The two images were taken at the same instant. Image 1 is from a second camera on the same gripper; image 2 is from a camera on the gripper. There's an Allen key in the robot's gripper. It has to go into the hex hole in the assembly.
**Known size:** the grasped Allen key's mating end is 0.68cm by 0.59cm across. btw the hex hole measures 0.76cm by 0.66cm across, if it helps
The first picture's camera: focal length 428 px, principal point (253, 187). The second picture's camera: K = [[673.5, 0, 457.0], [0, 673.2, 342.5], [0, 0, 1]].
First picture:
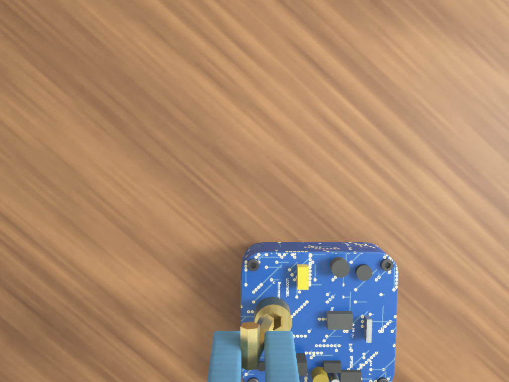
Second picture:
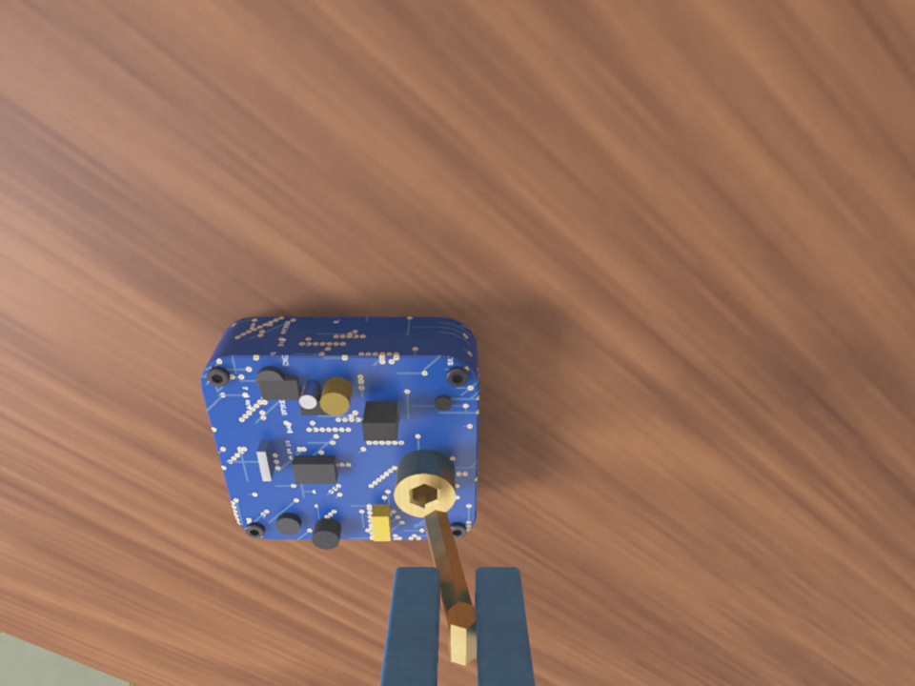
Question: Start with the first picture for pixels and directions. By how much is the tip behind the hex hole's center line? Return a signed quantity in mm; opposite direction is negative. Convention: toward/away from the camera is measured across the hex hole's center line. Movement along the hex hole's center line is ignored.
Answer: -2.9
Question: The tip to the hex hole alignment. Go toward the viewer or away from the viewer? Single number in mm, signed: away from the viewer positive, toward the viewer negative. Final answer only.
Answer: 2.9
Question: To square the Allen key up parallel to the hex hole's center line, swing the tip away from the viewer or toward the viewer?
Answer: Toward
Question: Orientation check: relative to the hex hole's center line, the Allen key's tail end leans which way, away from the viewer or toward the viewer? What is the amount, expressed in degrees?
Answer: 3° toward
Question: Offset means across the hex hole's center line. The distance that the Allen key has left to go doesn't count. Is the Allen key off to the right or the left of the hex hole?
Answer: It's off to the left.
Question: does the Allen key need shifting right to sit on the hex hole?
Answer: yes
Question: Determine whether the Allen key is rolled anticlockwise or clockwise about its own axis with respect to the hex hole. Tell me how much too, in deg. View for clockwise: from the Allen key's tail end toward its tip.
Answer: 0°
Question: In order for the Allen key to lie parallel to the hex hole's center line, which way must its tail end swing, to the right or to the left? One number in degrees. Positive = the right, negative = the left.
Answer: 13
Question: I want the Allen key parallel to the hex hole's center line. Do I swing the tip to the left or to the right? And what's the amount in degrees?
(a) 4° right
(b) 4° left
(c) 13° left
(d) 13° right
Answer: c
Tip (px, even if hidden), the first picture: (267, 321)
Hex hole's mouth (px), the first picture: (273, 322)
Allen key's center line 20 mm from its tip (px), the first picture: (256, 342)
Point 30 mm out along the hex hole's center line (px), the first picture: (277, 358)
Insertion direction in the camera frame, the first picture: [0.00, -0.11, 0.99]
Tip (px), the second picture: (435, 517)
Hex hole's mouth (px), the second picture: (424, 496)
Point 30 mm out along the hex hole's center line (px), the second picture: (419, 596)
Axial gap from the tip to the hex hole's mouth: 4.8 mm
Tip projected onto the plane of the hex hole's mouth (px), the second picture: (435, 503)
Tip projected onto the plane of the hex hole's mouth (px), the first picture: (266, 316)
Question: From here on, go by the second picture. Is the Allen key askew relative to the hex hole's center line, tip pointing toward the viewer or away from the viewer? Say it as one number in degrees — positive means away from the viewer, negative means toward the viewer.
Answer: -1
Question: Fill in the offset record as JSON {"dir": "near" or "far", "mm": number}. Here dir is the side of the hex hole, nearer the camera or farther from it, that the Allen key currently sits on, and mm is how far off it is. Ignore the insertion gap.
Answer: {"dir": "far", "mm": 2.5}
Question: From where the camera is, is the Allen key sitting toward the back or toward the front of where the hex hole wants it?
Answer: back
